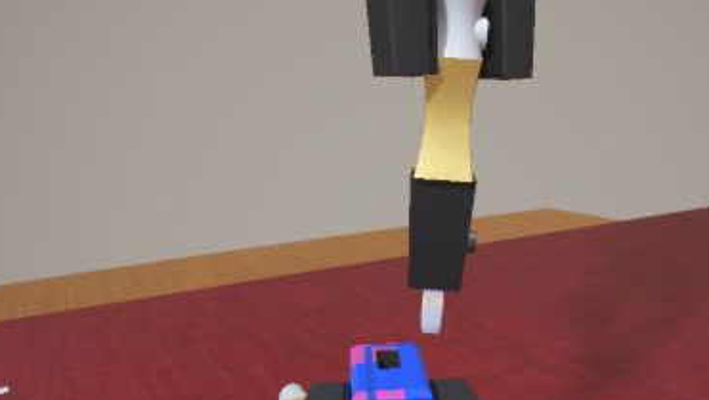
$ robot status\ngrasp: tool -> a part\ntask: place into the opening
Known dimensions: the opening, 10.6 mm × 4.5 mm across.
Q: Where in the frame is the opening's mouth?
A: (388, 358)

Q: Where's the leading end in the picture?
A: (430, 325)

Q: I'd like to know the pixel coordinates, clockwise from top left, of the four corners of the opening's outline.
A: (376, 350), (396, 349), (400, 367), (378, 368)

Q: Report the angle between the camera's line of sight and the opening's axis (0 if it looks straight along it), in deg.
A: 68°

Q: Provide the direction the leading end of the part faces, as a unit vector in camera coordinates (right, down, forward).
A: [-0.06, 0.96, 0.27]

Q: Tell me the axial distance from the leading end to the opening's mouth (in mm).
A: 7 mm

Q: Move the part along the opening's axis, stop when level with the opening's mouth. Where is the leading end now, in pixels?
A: (430, 357)

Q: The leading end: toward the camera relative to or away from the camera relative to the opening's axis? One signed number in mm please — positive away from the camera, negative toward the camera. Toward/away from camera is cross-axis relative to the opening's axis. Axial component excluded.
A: 0

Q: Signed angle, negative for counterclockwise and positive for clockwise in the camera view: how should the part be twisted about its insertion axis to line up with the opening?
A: -7°

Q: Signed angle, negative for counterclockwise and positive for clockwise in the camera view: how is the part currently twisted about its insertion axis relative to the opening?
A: 7°

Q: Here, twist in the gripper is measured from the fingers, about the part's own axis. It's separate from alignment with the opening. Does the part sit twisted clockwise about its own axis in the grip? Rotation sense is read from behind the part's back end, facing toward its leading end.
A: yes

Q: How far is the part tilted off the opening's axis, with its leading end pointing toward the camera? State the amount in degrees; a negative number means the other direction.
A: -3

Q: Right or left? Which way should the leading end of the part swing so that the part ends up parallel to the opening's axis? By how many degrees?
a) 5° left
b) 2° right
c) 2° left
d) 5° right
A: d

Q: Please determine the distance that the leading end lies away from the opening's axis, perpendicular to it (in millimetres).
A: 9 mm
